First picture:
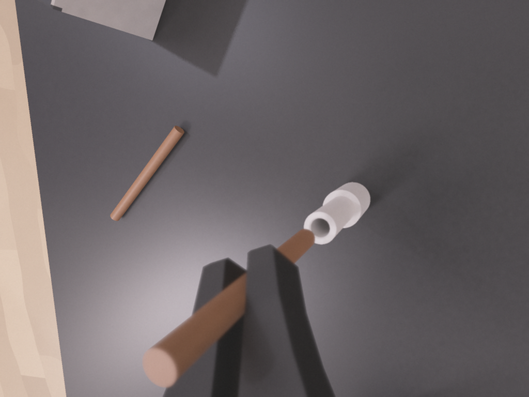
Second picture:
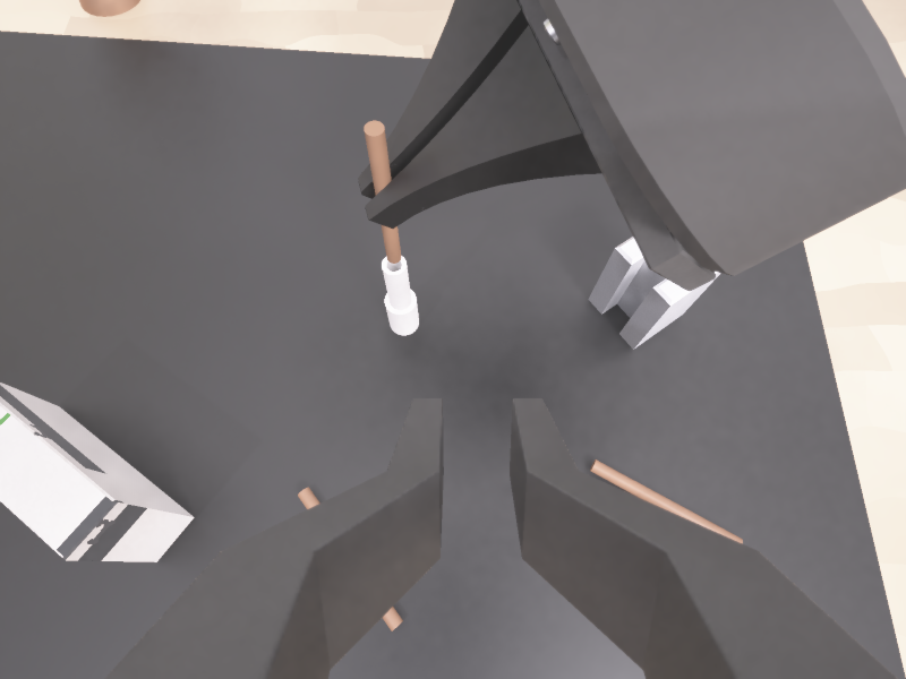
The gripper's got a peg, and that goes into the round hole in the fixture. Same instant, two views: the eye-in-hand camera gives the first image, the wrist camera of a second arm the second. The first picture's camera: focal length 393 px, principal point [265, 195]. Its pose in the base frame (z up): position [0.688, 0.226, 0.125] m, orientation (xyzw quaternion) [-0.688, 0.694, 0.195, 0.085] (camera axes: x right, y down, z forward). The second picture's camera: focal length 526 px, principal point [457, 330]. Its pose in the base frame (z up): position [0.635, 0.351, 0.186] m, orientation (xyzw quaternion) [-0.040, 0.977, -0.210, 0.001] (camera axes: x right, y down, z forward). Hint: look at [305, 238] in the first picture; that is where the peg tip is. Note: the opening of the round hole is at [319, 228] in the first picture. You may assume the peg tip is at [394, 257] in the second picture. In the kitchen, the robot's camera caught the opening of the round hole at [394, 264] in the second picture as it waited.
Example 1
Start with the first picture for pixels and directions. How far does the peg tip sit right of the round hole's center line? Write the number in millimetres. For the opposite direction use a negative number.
-2

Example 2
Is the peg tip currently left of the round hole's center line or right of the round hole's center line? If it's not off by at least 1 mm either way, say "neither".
left

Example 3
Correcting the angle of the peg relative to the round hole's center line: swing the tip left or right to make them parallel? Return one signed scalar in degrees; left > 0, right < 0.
0

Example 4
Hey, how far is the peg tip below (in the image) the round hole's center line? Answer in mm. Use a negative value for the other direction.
+1

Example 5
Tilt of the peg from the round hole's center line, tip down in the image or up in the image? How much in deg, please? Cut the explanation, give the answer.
up, 1 degree

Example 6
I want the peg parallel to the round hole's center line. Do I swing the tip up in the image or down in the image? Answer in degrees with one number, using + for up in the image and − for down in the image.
-1
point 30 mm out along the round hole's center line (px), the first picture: [281, 262]
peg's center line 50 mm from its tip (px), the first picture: [198, 332]
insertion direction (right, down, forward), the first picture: [0.39, -0.15, 0.91]
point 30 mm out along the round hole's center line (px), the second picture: [384, 213]
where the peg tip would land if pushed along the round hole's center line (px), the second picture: [396, 268]
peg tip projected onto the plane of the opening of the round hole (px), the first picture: [313, 231]

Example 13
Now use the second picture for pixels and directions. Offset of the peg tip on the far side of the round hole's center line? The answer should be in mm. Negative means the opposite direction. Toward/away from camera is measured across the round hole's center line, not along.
-2

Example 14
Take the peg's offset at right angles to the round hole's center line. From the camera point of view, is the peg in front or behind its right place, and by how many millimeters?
In front, 2 mm
